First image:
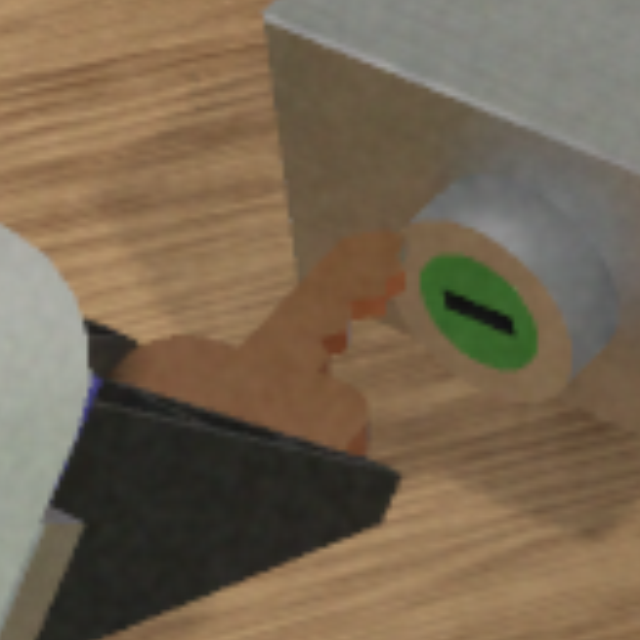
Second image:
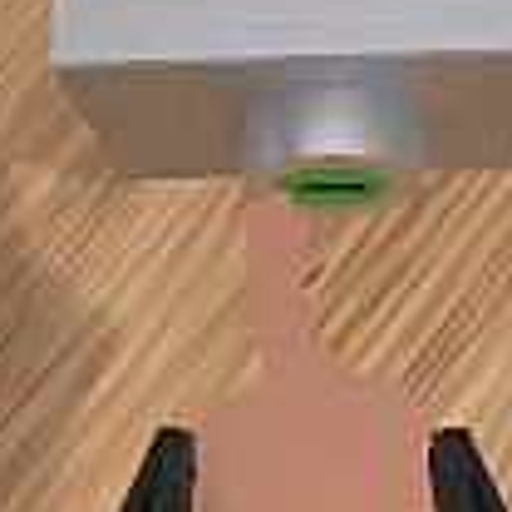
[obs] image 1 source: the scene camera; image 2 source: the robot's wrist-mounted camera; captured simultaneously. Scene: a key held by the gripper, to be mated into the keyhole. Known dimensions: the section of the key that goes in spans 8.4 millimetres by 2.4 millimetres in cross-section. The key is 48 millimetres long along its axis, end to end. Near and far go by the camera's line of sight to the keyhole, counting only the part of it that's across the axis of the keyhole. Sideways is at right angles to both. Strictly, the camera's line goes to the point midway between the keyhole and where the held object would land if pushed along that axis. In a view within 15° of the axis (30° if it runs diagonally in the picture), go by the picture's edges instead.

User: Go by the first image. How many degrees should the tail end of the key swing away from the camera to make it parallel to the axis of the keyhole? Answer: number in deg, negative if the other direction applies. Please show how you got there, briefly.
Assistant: Tip at [395, 242]
30 mm back along its center line: [237, 412]
If it were straight, that would be at [204, 420]
The difference has a component of 24.9 px nearer to the camera
At about 5.68 px/mm, that's 24.9 / 5.68 = 4.4 mm
Its tail end leans asin(4.4 / 30) = 8° that way, so its tip points further from the camera
Final answer: 8
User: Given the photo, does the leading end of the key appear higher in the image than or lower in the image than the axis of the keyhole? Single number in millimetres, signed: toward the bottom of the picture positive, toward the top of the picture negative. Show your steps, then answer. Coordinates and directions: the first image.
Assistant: Tip at [395, 242], keyhole at [478, 312]
Gap along the axis ≈ 4.5 mm
Pushed straight in, it lands at [423, 217]
Its miss has a component of 107.6 px toward the top of the picture
Scale that way ≈ 10.09 px/mm
Offset = 107.6 / 10.09 = 10.7 mm
Final answer: -10.7
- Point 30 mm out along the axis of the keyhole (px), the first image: [295, 489]
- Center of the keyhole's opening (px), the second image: [332, 187]
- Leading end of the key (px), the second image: [277, 197]
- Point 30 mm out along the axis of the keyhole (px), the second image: [333, 426]
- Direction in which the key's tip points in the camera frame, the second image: [-0.12, -0.95, 0.30]
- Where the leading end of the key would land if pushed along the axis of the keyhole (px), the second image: [278, 160]
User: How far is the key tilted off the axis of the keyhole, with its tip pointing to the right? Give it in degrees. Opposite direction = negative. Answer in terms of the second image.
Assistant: -7
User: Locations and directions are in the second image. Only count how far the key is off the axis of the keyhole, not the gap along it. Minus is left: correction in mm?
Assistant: 6.6 mm
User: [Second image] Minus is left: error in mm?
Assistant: -6.6 mm
